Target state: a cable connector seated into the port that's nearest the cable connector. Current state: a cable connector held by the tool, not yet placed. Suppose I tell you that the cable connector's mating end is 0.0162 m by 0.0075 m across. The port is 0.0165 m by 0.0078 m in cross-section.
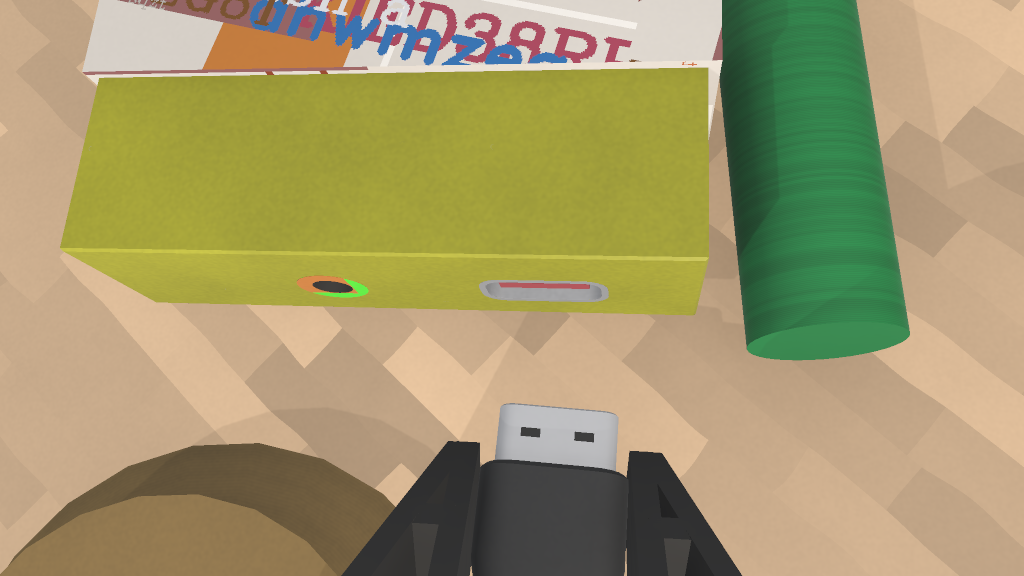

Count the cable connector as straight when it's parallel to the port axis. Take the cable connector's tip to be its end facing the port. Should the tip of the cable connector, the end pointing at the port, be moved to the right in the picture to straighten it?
No
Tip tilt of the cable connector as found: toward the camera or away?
As found, the tip is tilted 5.9° away from the camera.
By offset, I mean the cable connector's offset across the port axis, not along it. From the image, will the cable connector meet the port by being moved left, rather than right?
Yes
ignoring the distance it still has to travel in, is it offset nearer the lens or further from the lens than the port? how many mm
further from the lens, 0.8 mm
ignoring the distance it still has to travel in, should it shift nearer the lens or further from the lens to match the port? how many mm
nearer the lens, 0.8 mm
